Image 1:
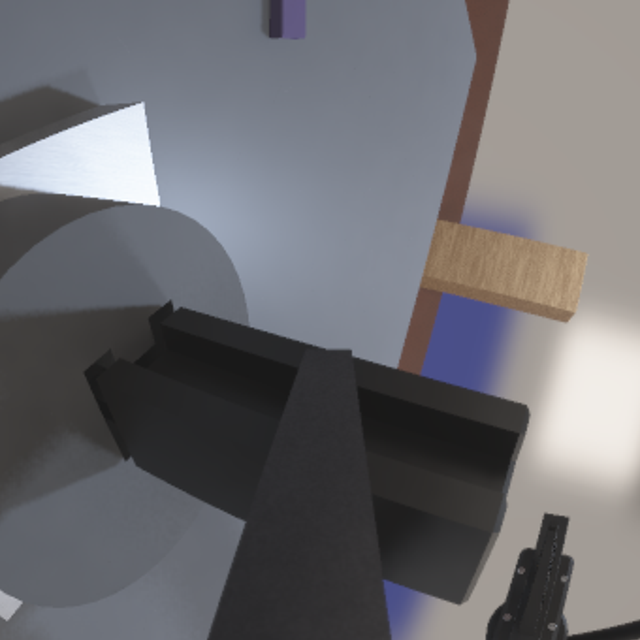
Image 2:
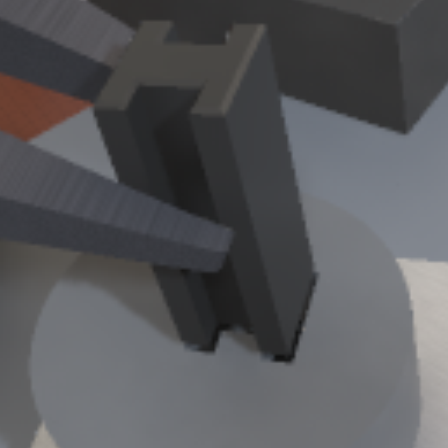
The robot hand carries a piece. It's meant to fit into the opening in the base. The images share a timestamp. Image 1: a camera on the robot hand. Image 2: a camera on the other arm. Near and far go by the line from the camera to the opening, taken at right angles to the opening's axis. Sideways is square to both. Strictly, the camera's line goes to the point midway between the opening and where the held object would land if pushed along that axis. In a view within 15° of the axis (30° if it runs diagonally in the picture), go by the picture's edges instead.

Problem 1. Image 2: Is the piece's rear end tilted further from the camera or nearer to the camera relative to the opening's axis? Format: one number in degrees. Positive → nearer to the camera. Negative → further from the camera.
0

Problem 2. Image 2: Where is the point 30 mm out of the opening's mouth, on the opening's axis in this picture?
(231, 243)

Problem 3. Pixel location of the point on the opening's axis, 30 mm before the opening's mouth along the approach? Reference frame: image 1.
(236, 419)

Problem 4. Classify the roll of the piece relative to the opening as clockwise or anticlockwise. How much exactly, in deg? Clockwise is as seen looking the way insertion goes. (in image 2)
0°

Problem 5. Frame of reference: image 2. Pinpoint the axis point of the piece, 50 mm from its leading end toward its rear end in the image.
(214, 186)

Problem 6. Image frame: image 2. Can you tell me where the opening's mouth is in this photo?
(252, 310)

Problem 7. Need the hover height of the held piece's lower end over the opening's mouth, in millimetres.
2.4 mm

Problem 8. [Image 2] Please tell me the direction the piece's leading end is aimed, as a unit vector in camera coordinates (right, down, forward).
[0.05, 0.69, 0.73]

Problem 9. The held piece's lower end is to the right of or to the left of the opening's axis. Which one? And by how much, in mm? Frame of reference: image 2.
left, 0.3 mm

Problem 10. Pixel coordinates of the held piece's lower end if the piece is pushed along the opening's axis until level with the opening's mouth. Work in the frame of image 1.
(146, 383)

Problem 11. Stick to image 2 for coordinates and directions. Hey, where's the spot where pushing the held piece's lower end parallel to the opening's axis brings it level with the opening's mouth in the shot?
(251, 312)

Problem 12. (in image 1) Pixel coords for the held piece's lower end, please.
(153, 386)

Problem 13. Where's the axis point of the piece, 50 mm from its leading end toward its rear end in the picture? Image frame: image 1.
(321, 452)

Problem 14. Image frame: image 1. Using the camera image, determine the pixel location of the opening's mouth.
(146, 382)

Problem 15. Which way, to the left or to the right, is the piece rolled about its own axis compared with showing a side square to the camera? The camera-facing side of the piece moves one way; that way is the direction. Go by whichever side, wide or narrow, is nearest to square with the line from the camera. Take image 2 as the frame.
left

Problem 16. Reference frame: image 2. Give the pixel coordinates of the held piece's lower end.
(250, 307)
